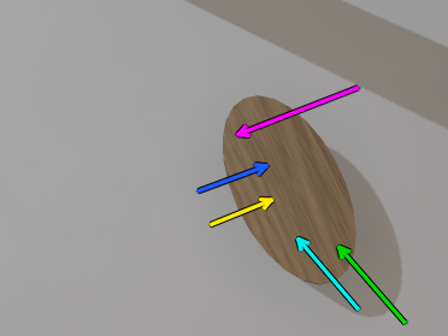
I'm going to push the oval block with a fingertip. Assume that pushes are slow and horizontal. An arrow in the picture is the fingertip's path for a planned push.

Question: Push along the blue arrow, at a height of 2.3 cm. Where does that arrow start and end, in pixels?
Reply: From (198, 190) to (266, 165)

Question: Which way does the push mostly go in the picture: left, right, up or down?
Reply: right

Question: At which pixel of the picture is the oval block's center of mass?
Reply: (289, 191)

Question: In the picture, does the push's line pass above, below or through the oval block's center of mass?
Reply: Above it

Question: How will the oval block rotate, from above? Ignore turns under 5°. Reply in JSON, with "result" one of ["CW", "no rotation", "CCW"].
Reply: {"result": "CW"}
